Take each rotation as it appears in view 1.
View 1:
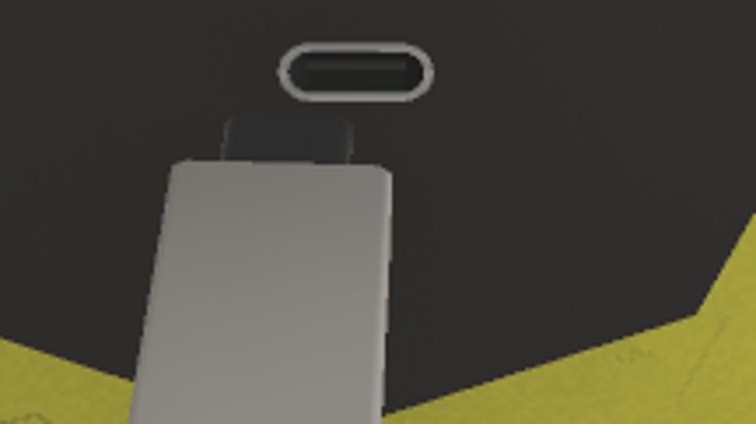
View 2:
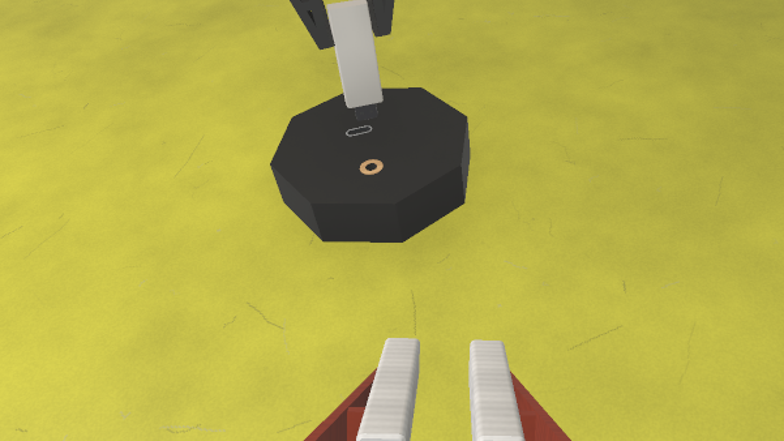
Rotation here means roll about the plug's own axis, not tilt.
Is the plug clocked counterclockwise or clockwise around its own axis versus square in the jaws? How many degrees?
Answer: 0°
